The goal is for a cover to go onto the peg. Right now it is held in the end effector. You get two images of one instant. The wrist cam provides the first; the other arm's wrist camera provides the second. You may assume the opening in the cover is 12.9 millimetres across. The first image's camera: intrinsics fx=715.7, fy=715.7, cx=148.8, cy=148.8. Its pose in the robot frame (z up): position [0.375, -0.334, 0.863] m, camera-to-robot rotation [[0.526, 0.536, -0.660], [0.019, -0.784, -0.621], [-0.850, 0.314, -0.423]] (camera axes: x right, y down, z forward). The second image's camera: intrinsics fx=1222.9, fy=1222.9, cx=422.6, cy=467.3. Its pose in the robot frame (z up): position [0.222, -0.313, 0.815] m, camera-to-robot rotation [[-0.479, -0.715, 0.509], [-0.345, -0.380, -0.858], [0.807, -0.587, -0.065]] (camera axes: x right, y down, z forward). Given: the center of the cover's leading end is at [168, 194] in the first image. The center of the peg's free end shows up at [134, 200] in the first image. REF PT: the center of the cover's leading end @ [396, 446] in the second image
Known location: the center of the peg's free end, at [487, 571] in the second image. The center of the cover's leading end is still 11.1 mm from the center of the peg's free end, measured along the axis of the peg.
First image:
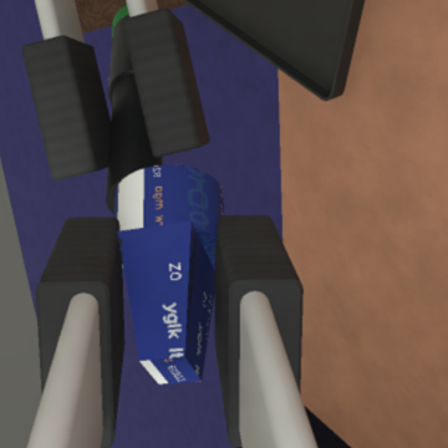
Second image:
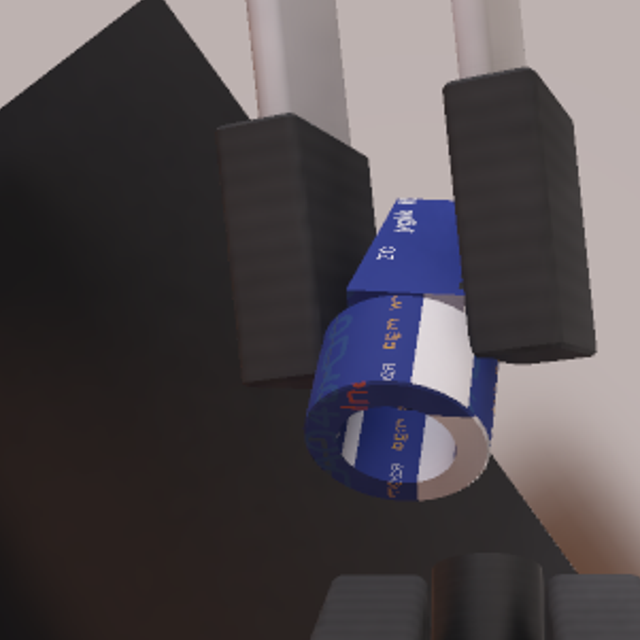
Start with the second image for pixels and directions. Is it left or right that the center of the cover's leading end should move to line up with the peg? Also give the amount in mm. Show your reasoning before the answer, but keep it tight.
Leading end at [396, 446], peg at [487, 571]
Gap along the axis ≈ 11.1 mm
Pushed straight on, it lands at [393, 542]
Its miss has a component of 93.7 px left
Scale that way ≈ 9.33 px/mm
Offset = 93.7 / 9.33 = 10.0 mm
Answer: 10.0 mm right

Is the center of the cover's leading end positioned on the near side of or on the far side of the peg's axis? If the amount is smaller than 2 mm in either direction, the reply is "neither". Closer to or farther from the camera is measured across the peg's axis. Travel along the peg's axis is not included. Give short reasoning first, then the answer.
The second image: leading end at [396, 446], peg at [487, 571]
The first image: leading end at [168, 194], peg at [134, 200]
Let g be the gap along the axis, d the offset away from the second image's camera, and s the offset to the right in the second image
s ≈ -10.0 mm
In the second image it looks 13.4 mm out along the axis: 0.95 g - 0.32 d - 0.01 s = 13.4
In the first image it looks -1.2 mm out along the axis: 0.68 g + 0.69 d + 0.25 s = -1.2
Solving: g = 11.0 mm, d = -8.9 mm
Answer: near side

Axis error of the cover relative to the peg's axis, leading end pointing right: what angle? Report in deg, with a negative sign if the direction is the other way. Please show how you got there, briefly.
Leading end at [396, 446]
30 mm back along its center line: [425, 257]
If it were straight, that would be at [402, 213]
The difference has a component of 21.9 px right
At about 8.33 px/mm, that's 21.9 / 8.33 = 2.6 mm
Its back end leans asin(2.6 / 30) = 5° that way, so its leading end points left
Answer: -5

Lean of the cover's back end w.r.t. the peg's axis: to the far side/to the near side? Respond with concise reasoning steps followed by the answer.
Leading end at [396, 446]
30 mm back along its center line: [425, 257]
If it were straight, that would be at [402, 213]
The difference has a component of 36.0 px to the far side
At about 4.78 px/mm, that's 36.0 / 4.78 = 7.5 mm
Its back end leans asin(7.5 / 30) = 14° that way, so its leading end points to the near side
Answer: far side
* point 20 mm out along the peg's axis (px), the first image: [133, 271]
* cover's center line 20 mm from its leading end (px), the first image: [170, 292]
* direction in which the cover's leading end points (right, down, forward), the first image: [0.00, -0.81, 0.59]
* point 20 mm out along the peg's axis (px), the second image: [486, 408]
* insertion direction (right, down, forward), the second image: [-0.02, 0.92, -0.40]
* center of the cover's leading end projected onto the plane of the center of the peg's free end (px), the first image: [167, 157]

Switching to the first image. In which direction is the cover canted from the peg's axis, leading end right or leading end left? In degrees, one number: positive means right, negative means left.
0
